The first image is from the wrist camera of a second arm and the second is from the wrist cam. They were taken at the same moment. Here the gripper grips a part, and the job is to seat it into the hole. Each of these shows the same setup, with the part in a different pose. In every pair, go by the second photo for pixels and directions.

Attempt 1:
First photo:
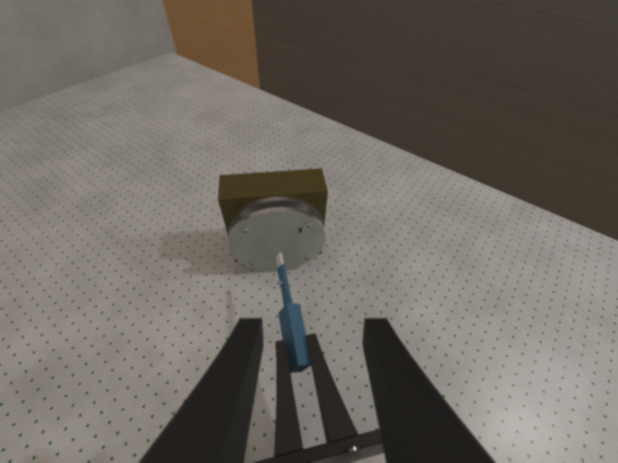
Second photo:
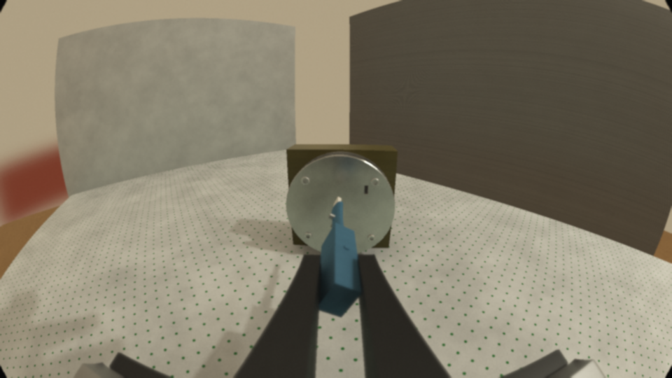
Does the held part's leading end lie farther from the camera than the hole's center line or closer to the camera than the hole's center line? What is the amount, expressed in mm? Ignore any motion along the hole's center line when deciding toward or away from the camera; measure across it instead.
Farther, 0.1 mm
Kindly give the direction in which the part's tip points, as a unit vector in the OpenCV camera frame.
[0.00, -0.34, 0.94]

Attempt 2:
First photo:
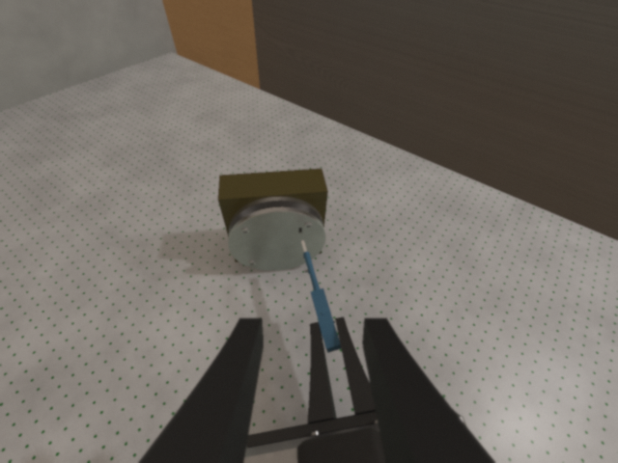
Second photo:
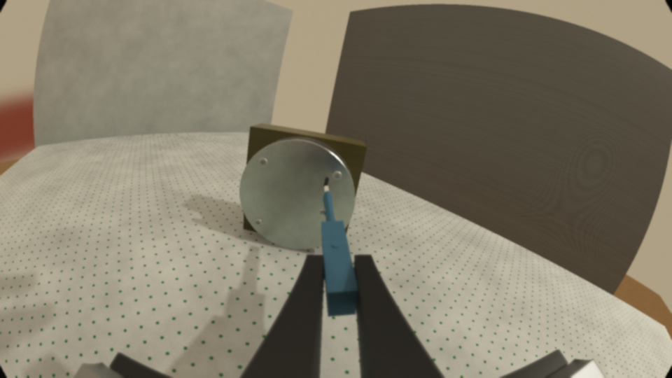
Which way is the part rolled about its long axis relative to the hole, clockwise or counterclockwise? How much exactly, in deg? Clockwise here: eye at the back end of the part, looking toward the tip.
Counterclockwise, 11°
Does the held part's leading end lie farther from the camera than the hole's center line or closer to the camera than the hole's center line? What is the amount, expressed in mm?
Farther, 1.3 mm
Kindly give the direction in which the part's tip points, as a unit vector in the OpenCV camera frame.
[-0.10, -0.44, 0.89]

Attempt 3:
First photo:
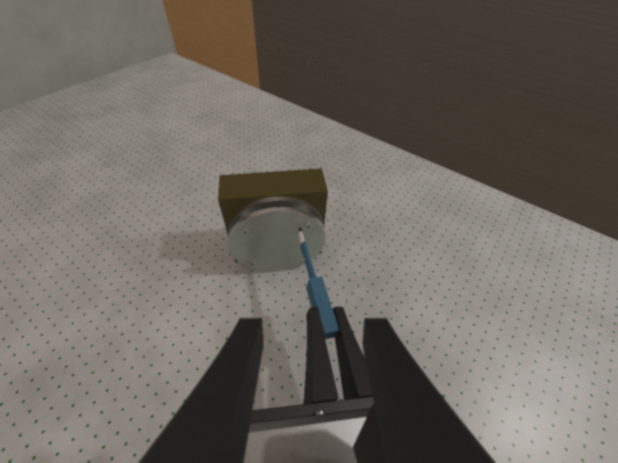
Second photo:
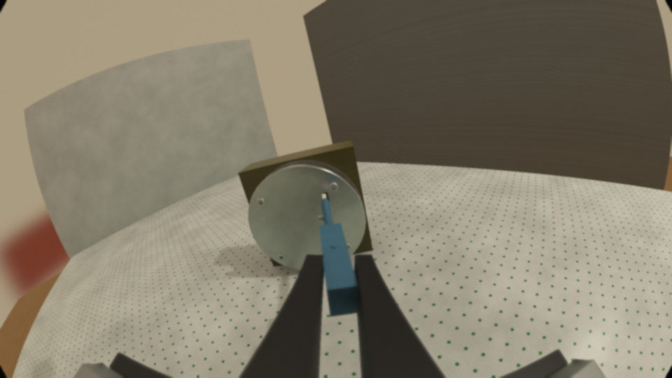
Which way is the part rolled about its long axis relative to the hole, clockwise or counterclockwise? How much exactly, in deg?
Clockwise, 8°
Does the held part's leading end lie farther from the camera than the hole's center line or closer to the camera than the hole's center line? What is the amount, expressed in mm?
Closer, 1.1 mm
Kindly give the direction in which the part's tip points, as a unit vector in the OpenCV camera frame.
[-0.12, -0.37, 0.92]

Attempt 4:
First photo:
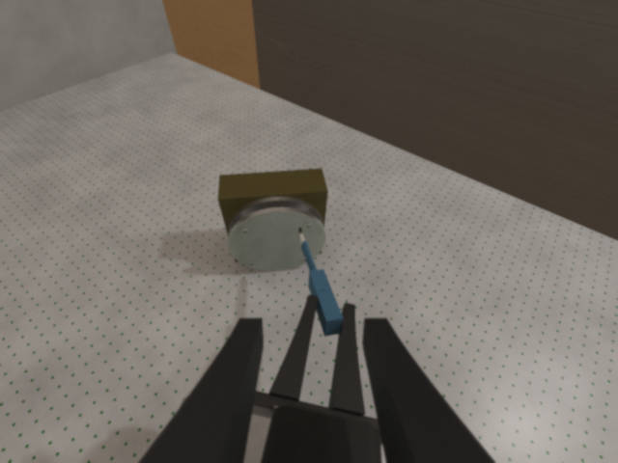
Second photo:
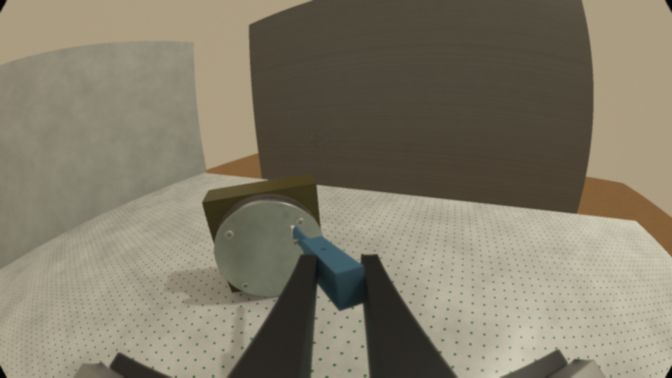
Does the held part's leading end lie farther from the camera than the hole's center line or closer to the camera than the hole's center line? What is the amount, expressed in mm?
Closer, 7.4 mm
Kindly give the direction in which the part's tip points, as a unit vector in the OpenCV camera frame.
[-0.39, -0.06, 0.92]

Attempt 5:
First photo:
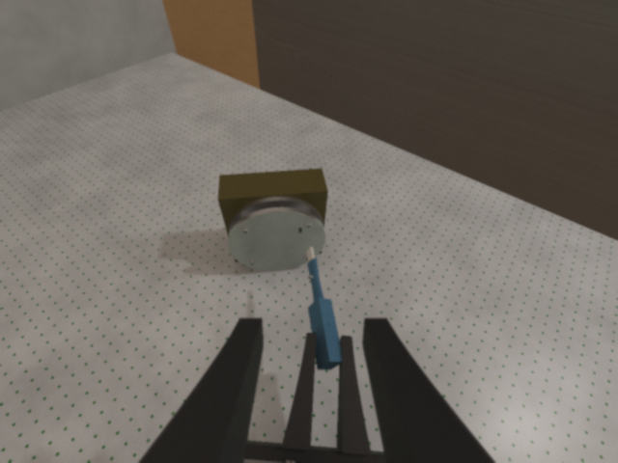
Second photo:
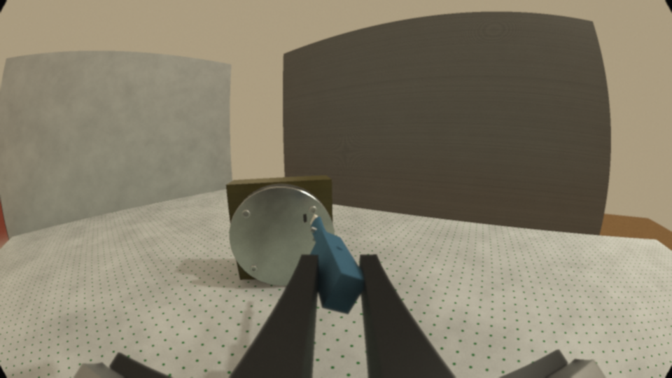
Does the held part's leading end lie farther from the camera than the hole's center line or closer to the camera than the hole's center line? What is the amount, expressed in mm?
Closer, 5.7 mm
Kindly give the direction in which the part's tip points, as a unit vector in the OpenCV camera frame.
[-0.20, -0.17, 0.96]
